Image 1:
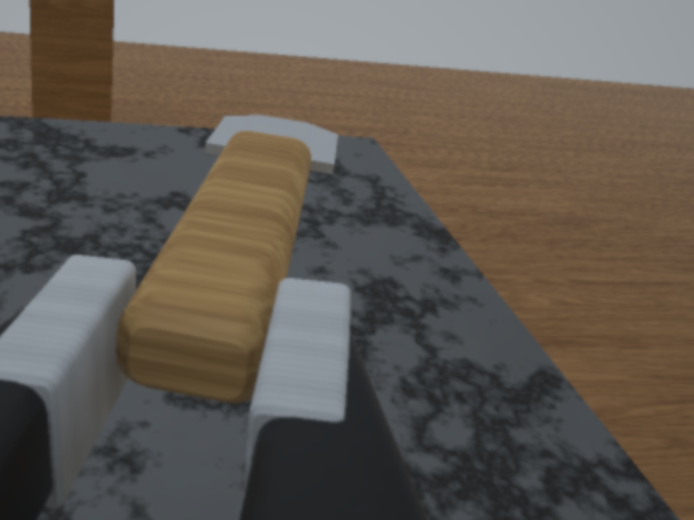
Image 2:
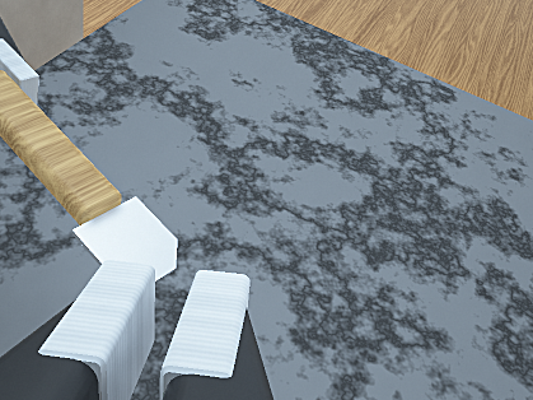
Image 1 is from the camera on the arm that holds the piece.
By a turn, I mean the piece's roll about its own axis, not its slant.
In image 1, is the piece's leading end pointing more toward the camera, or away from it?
away

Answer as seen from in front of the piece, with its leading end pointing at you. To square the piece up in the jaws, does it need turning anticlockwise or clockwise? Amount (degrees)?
clockwise, 4°
